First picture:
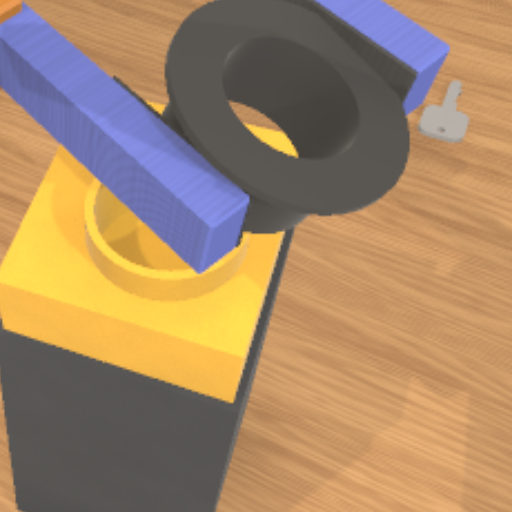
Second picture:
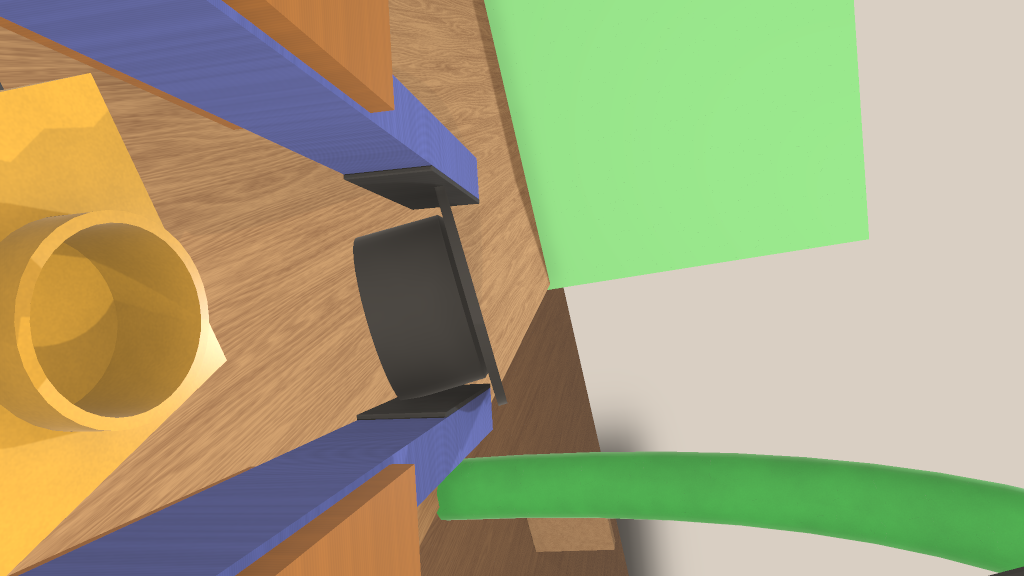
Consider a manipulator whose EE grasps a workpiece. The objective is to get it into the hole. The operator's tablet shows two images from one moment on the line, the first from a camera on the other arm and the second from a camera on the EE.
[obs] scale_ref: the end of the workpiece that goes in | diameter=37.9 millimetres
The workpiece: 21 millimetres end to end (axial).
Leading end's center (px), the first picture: [239, 156]
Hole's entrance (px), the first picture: [167, 208]
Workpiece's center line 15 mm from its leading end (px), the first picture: [274, 115]
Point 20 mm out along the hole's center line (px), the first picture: [170, 161]
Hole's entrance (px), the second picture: [128, 319]
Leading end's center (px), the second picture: [382, 319]
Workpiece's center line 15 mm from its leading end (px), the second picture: [447, 300]
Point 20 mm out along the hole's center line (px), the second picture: [211, 313]
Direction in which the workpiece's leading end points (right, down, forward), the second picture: [-0.96, 0.28, -0.06]
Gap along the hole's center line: 45.1 mm
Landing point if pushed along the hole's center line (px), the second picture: [211, 329]
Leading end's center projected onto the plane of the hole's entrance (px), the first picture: [220, 269]
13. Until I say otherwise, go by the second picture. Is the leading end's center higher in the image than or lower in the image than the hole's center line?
Lower
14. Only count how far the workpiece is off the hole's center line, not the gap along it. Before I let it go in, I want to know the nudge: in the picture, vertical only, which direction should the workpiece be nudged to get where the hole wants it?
Up
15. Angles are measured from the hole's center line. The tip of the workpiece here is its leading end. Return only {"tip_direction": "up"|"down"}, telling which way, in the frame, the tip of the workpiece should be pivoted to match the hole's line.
{"tip_direction": "up"}
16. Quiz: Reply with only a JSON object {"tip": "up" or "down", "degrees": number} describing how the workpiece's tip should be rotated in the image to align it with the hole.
{"tip": "up", "degrees": 13}
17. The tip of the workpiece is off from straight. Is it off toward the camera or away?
toward
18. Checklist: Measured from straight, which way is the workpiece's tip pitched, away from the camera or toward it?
The tip is pitched 17° toward the camera.
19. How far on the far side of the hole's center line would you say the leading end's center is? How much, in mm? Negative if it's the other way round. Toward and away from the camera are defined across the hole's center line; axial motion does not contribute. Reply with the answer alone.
22.8
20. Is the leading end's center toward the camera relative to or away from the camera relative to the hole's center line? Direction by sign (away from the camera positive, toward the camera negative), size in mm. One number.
22.8
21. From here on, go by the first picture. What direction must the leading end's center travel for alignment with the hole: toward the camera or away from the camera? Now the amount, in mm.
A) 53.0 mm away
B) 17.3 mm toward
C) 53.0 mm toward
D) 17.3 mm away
D
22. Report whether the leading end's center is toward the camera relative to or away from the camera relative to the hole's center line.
Toward
